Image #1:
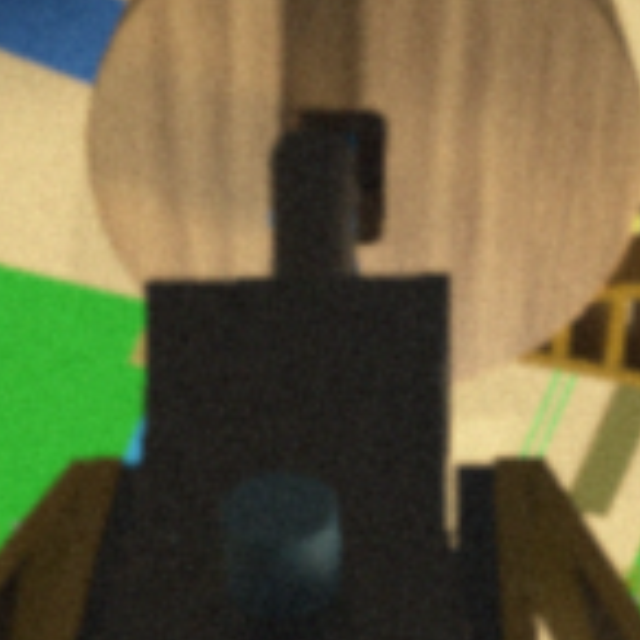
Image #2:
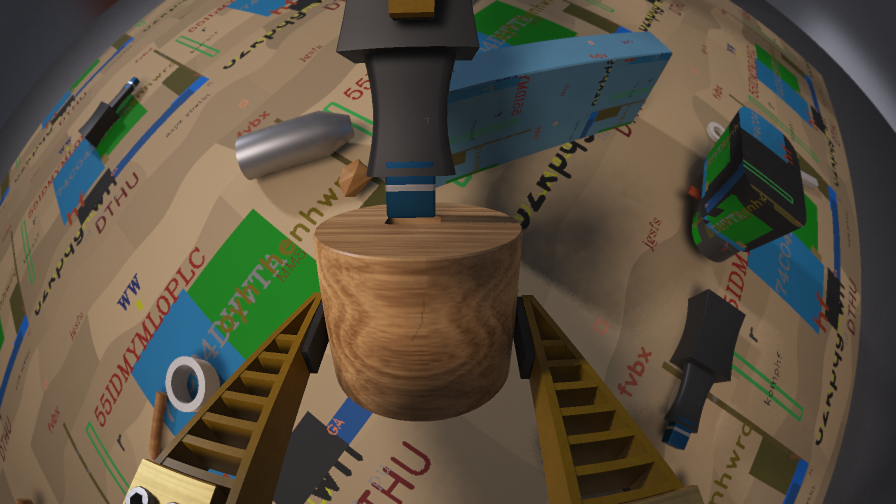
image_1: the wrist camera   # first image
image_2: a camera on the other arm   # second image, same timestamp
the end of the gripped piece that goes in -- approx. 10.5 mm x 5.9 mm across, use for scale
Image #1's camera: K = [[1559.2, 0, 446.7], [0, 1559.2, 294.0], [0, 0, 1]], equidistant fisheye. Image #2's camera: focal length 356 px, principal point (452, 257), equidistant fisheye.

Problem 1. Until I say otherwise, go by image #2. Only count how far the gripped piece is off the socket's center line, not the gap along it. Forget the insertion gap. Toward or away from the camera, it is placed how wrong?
Too far away from the camera

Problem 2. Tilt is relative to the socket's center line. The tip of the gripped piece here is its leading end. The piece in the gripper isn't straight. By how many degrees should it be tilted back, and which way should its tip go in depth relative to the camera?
2°, tip toward the camera

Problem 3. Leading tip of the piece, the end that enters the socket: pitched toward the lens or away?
Away

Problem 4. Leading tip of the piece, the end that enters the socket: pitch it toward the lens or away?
Toward the lens
